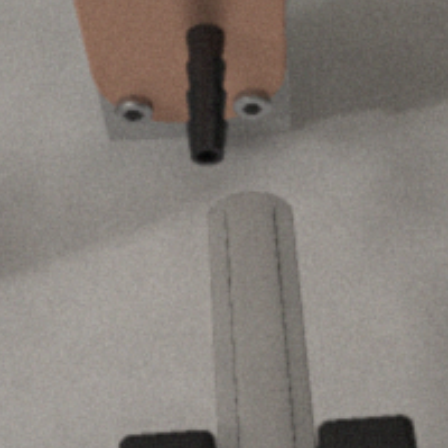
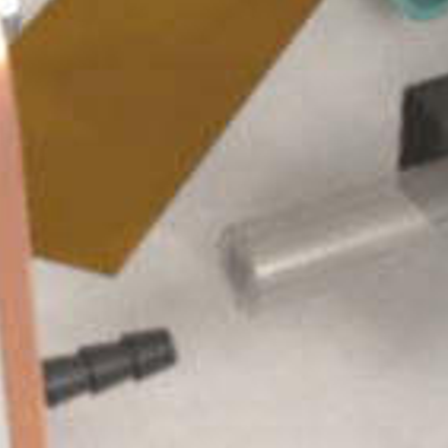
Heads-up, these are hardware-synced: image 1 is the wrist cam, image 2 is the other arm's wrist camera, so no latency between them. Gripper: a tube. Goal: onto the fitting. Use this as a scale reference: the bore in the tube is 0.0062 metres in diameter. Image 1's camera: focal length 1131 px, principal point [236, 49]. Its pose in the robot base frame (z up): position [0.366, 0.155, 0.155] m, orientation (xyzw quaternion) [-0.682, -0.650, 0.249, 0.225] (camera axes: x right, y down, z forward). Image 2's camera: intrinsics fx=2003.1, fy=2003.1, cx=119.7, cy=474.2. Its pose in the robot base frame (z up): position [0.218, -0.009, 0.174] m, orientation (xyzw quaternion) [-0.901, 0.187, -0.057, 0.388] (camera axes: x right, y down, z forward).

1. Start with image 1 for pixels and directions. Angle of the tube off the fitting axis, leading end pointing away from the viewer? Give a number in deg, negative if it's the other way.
0
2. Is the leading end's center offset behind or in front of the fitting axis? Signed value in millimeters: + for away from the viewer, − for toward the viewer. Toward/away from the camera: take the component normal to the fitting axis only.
-3
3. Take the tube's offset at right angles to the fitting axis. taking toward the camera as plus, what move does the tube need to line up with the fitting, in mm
-3 mm
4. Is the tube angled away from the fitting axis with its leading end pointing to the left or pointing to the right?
left
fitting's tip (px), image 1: [207, 156]
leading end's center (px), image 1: [249, 213]
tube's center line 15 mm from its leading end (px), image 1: [258, 326]
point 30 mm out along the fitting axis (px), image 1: [211, 375]
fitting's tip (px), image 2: [169, 346]
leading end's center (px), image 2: [237, 272]
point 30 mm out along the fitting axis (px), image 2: [409, 273]
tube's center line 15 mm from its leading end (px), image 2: [354, 235]
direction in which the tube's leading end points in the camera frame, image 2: [-0.91, 0.31, -0.26]
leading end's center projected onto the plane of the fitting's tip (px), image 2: [149, 298]
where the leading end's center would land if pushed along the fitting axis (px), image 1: [246, 141]
